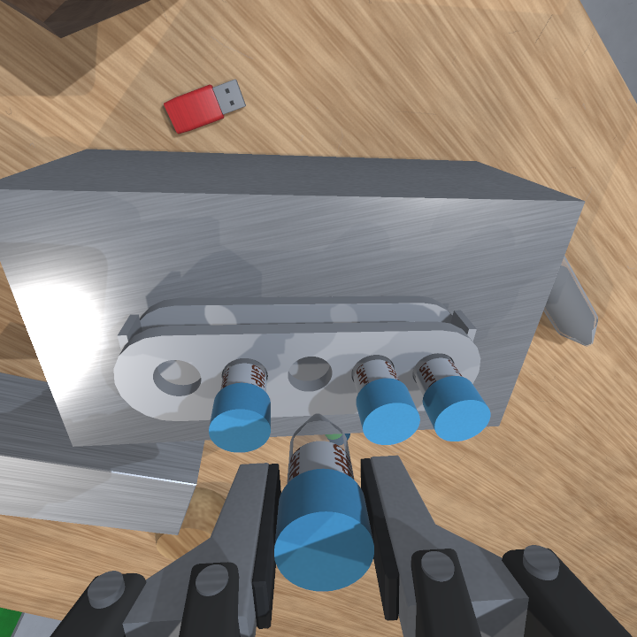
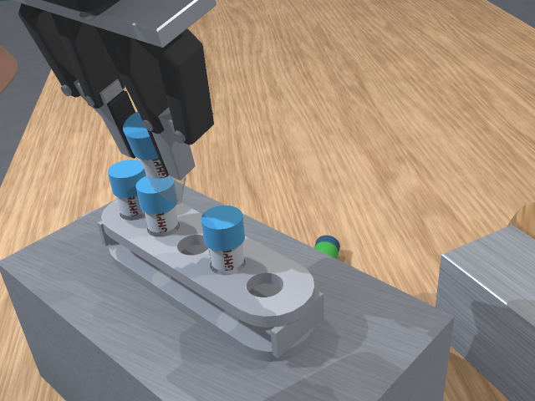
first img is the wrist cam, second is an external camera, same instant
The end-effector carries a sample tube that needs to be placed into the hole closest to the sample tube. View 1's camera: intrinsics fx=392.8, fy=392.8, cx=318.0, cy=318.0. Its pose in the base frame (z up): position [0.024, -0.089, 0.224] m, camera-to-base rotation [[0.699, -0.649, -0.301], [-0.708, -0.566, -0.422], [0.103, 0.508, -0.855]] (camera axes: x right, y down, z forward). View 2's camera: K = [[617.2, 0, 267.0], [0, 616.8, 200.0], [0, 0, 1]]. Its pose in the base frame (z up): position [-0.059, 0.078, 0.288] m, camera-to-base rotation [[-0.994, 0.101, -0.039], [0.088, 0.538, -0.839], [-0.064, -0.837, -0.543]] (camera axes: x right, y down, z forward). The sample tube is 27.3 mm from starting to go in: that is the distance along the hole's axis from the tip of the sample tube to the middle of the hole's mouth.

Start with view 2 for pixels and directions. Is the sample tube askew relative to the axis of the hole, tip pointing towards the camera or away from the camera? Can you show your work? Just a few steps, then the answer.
If it were straight, the sample tube would be seen about 58° from end-on
It's seen about 46° from end-on
Its tail end leans 58 - 46 = 12° towards the camera, so its tip points away from the camera
=> Away

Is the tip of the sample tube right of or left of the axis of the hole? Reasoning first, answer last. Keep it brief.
Tip at (177, 201), hole at (194, 244)
Gap along the axis ≈ 27.3 mm
Pushed straight in, it lands at (186, 250)
Its miss has a component of 8.9 px left
Scale that way ≈ 2.15 px/mm
Offset = 8.9 / 2.15 = 4.1 mm
=> Left

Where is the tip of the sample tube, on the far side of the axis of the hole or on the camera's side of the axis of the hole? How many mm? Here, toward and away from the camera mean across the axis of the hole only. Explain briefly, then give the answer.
View 2: tip at (177, 201), hole at (194, 244)
View 1: tip at (317, 419), hole at (310, 374)
Let g be the gap along the axis, d the offset away from view 2's camera, and s the offset to the right in view 2
s ≈ -4.2 mm
In view 2 it looks 20.0 mm out along the axis: 0.81 g + 0.59 d + 0.01 s = 20.0
In view 1 it looks 0.4 mm across the axis (right is positive): 0.73 d - 0.69 s = 0.4
Solving: g = 27.2 mm, d = -3.4 mm
=> 3.4 mm to the camera's side

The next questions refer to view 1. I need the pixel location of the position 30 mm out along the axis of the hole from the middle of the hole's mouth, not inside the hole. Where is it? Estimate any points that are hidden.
(318, 439)

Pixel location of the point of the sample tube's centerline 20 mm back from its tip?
(319, 462)

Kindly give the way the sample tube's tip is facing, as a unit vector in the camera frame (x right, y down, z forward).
[-0.03, -0.28, 0.96]

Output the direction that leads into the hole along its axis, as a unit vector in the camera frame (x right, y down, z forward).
[-0.10, -0.51, 0.86]

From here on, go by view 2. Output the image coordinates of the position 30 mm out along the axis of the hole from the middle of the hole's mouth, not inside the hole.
(185, 191)

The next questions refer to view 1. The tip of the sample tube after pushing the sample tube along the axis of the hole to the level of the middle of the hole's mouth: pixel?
(309, 362)

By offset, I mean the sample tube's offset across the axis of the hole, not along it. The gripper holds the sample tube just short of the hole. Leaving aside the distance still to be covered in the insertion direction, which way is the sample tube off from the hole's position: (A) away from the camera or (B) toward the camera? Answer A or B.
B

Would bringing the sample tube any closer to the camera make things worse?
Yes
